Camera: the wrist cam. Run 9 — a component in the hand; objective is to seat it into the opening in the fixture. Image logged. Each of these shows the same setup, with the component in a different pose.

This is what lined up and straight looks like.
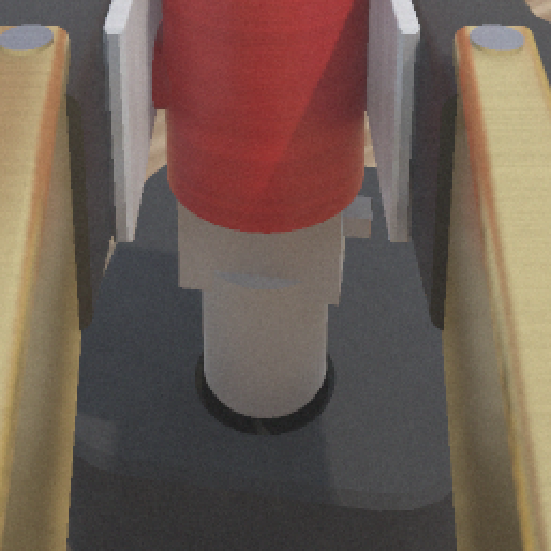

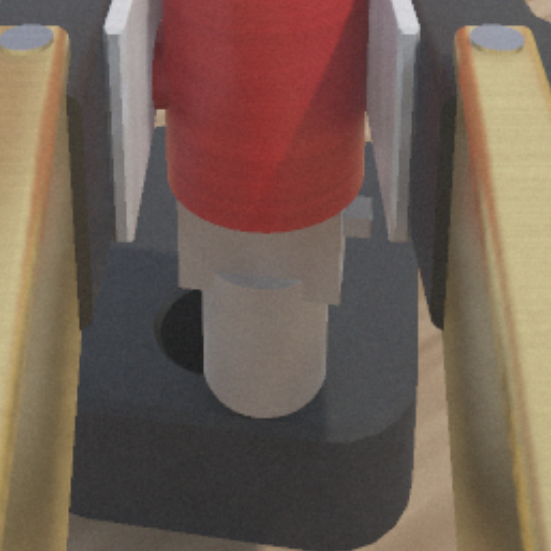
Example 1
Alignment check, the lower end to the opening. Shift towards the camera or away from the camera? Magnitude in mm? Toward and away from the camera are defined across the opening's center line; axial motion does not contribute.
Away, 8.8 mm

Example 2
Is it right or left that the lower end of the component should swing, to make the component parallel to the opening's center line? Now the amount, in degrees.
0 deg

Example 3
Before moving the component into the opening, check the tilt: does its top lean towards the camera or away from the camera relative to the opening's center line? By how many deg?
0 deg
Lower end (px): (265, 368)
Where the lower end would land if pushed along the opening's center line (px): (265, 372)

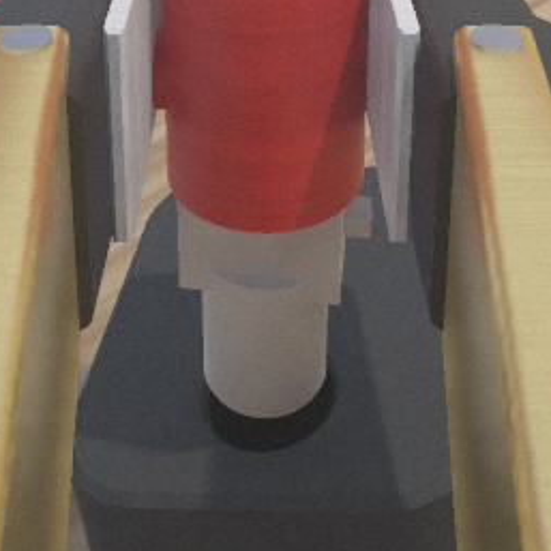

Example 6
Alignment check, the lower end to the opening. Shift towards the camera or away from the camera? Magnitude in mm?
0.0 mm

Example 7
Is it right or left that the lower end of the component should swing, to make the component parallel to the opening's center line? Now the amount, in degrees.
Right, 9 deg

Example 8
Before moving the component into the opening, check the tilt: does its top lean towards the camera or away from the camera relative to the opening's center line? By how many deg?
Towards, 2 deg
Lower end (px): (265, 368)
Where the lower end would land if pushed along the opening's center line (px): (269, 389)
